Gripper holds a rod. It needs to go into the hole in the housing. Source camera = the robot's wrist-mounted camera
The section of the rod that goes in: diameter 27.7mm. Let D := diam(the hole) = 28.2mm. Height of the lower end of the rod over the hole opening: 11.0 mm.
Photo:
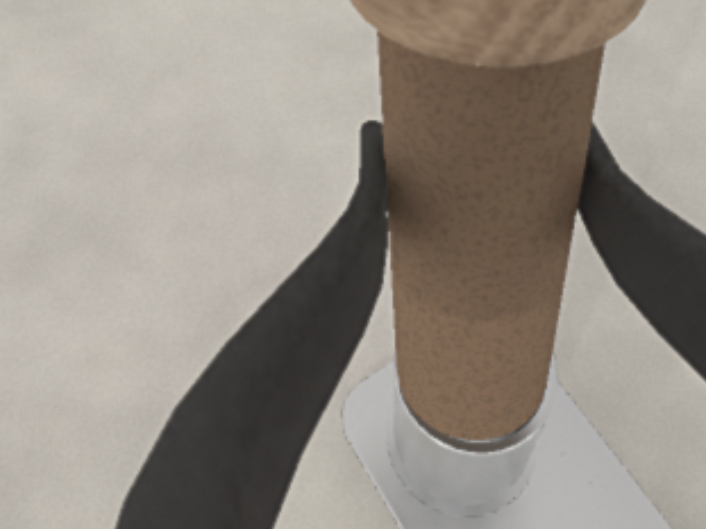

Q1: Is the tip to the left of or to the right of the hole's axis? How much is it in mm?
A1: left, 0.7 mm
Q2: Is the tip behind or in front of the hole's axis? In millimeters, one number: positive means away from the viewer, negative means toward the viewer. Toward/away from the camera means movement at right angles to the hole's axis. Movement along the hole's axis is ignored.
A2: -3.8
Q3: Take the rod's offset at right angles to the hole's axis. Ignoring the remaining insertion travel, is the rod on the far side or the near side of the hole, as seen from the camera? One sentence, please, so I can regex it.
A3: It is on the near side.
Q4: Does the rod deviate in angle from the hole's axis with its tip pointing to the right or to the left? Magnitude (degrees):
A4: right, 4.1°
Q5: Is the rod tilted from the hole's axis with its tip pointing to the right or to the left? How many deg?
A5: right, 4.1°
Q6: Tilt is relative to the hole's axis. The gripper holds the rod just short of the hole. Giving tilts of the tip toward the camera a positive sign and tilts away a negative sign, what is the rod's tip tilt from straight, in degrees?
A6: +8.6°
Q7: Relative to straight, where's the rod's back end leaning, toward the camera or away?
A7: It's leaning away from the camera.
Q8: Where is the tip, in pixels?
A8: [471, 364]
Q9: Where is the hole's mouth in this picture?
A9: [475, 366]
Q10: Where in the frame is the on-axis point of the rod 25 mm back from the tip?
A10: [475, 287]
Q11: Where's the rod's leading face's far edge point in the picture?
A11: [485, 300]
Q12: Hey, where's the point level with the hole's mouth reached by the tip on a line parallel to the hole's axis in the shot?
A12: [467, 384]
